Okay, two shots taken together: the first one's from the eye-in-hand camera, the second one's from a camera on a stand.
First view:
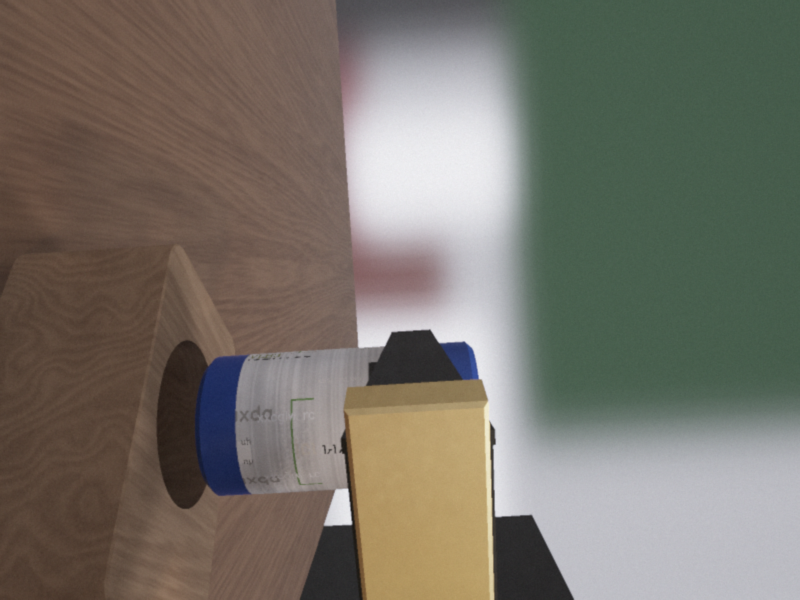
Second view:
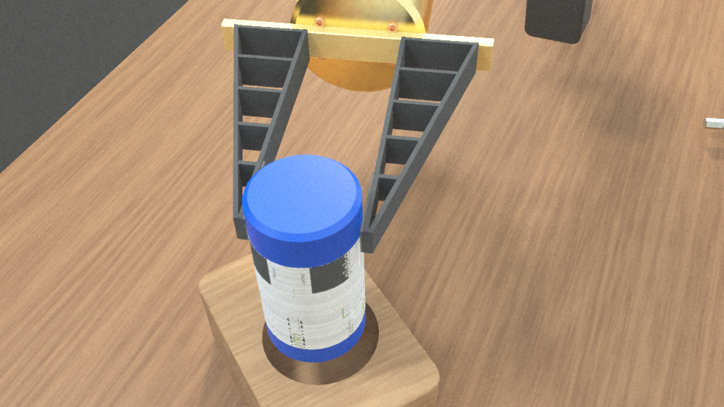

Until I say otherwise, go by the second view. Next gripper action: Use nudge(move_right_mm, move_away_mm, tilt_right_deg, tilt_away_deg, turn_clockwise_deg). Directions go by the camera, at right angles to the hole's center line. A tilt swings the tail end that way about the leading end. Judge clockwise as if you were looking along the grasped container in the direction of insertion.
nudge(1.3, -0.4, 0, 0, 0)
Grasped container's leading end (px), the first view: (216, 425)
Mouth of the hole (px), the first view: (190, 422)
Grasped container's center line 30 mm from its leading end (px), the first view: (312, 419)
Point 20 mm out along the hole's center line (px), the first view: (254, 418)
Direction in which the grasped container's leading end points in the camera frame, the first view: [-1.00, 0.06, 0.03]
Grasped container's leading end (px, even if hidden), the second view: (316, 321)
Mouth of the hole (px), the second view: (320, 332)
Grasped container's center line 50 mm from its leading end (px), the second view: (307, 247)
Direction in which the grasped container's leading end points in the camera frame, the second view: [0.02, 0.68, 0.73]
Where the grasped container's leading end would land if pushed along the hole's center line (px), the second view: (317, 332)
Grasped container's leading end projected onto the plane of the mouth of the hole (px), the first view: (190, 426)
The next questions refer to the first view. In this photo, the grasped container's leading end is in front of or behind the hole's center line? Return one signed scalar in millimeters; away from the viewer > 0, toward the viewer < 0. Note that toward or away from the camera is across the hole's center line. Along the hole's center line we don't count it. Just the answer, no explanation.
1
